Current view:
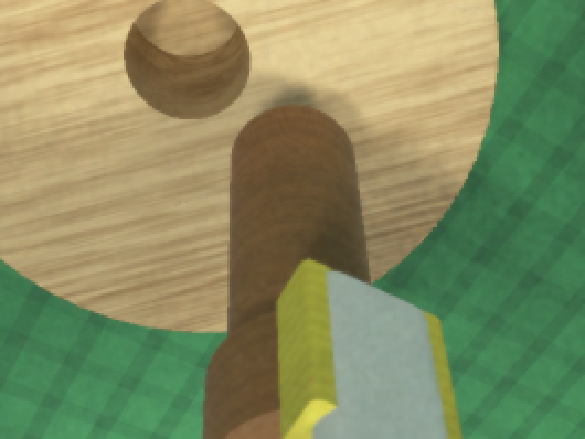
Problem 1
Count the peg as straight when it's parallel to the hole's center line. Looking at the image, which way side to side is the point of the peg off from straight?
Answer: Right
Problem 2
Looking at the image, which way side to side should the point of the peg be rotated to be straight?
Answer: Left
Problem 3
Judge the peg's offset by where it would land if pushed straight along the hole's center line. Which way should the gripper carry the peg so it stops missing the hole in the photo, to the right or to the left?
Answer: It should carry it to the left.
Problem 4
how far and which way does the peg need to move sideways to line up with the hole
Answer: 15 mm left
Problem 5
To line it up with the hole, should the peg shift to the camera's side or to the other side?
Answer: the camera's side
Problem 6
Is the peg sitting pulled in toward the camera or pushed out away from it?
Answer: Pushed out away from the camera, 9 mm.
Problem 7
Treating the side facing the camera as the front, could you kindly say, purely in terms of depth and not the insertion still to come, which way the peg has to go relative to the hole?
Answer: Toward the front
